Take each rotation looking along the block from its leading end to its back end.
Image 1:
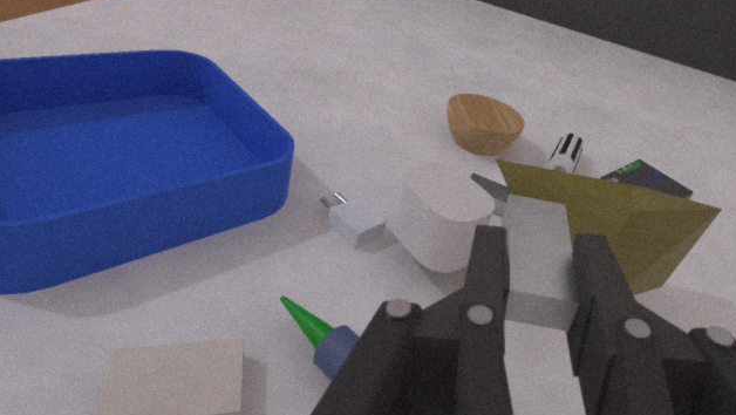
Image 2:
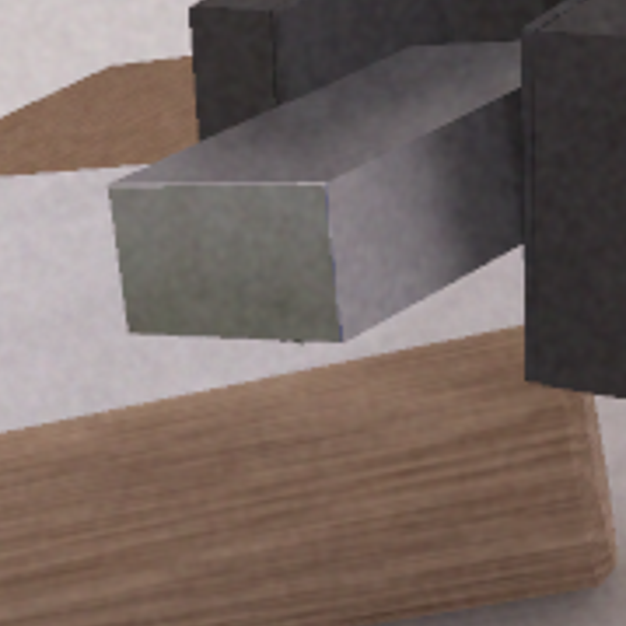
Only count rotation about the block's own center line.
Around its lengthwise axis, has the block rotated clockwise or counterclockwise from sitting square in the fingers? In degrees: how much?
Counterclockwise, 7°
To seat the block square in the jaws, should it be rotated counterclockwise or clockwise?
Clockwise
